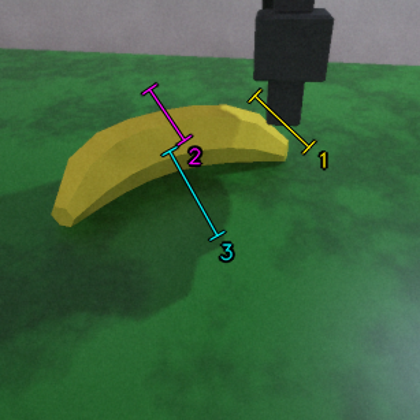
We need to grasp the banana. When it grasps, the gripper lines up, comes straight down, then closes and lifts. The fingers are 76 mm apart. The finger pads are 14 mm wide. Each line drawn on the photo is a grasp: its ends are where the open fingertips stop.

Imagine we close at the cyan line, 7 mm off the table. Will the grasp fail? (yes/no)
yes
